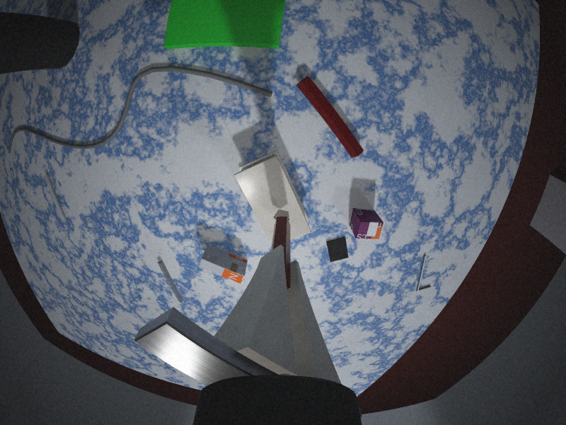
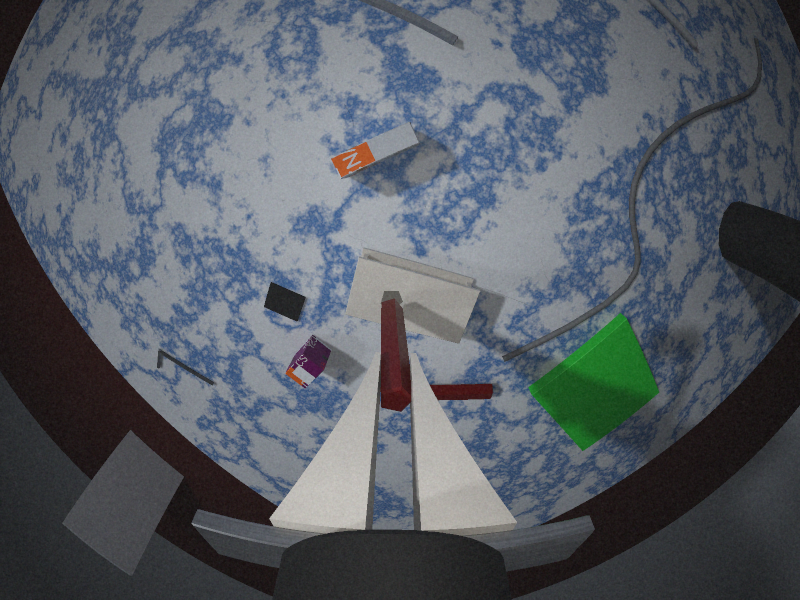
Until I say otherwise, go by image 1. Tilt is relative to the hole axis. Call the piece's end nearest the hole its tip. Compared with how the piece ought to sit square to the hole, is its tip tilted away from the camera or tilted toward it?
Away from the camera
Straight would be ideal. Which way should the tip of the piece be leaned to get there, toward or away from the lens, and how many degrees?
Toward the lens, 4°
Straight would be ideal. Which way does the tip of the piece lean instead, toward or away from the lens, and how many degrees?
Away from the lens, 4°
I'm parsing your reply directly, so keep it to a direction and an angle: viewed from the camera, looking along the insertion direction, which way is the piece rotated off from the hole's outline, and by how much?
counterclockwise 15°
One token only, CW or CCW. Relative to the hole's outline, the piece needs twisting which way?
CW
